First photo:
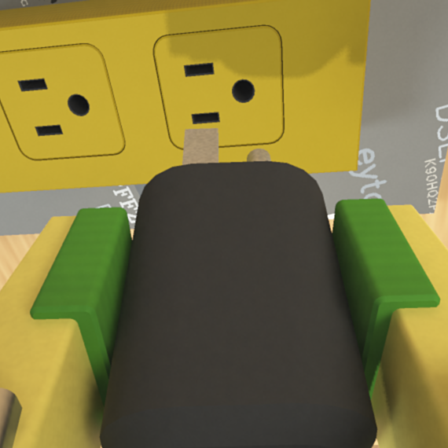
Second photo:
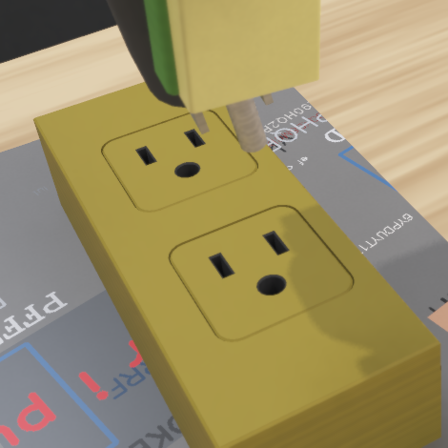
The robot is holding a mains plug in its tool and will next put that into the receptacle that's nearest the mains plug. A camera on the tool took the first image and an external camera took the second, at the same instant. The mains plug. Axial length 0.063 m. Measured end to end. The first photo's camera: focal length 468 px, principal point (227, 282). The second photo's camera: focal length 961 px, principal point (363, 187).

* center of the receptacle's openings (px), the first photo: (221, 93)
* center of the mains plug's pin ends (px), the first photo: (229, 158)
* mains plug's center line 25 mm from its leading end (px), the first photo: (232, 245)
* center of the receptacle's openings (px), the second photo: (259, 268)
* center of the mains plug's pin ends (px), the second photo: (242, 125)
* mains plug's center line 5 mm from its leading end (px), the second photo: (235, 105)
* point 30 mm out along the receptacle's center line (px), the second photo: (240, 153)
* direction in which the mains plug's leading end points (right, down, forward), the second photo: [0.16, 0.67, 0.72]
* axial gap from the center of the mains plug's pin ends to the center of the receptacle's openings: 39.2 mm
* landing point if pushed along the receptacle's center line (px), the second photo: (267, 282)
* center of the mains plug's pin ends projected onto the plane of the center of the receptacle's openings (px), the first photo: (239, 92)

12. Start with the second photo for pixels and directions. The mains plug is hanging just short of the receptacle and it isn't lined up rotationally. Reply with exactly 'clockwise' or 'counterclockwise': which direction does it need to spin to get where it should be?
counterclockwise

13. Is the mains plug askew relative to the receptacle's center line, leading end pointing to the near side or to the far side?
far side

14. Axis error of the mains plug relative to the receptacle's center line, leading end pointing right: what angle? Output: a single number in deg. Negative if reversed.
8

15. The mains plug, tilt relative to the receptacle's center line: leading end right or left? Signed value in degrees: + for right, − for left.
8

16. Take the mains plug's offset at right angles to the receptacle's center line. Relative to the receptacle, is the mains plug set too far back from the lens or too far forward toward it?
Too far forward toward the lens, 4.5 mm.
